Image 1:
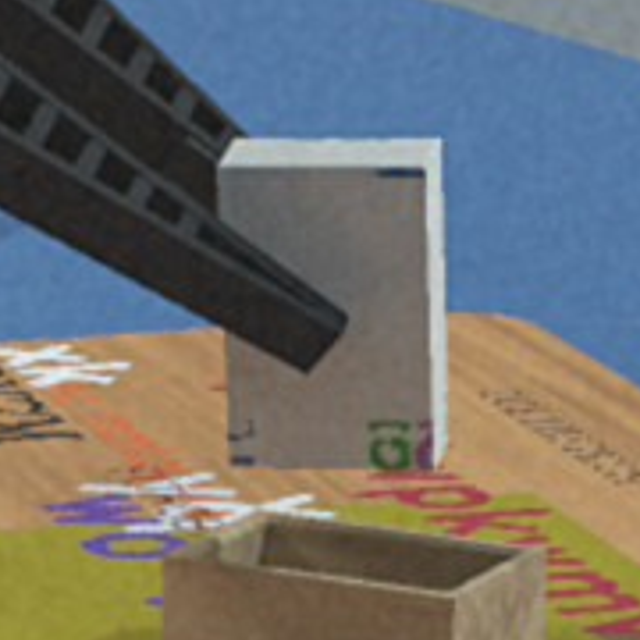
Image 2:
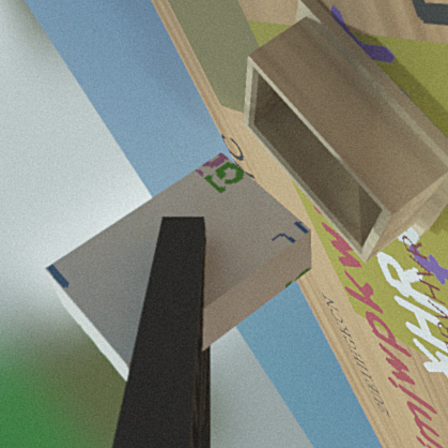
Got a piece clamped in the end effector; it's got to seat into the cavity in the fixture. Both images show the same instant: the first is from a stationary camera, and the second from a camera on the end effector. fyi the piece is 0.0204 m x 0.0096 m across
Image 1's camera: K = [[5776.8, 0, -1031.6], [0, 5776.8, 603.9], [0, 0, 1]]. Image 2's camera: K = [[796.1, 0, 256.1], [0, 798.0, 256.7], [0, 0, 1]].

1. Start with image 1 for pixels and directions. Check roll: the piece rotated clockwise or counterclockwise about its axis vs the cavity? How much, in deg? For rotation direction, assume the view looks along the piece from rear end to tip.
Counterclockwise, 17°

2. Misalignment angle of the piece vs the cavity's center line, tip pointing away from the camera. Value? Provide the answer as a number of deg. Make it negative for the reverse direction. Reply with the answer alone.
5

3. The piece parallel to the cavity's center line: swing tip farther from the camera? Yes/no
No

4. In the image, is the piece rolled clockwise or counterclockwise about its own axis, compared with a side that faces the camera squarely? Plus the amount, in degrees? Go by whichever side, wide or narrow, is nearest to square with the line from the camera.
Clockwise, 10°

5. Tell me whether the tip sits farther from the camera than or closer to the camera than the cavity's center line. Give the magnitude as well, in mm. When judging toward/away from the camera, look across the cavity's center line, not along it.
Farther, 0.7 mm

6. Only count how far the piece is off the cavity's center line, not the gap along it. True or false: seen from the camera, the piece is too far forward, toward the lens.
False
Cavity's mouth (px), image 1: (353, 551)
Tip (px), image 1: (339, 454)
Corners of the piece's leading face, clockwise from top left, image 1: (246, 436), (448, 440), (434, 471), (229, 468)
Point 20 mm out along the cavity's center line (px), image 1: (357, 360)
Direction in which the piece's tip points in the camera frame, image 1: [0.11, 0.93, 0.34]
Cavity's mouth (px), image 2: (309, 164)
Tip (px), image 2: (266, 209)
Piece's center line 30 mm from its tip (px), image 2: (103, 324)
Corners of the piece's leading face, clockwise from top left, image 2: (221, 151), (311, 229), (312, 268), (227, 192)
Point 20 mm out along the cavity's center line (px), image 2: (208, 238)
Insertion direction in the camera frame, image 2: [0.78, -0.58, 0.24]
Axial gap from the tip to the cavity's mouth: 10.1 mm
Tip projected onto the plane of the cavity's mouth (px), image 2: (316, 172)
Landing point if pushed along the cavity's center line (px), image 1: (337, 549)
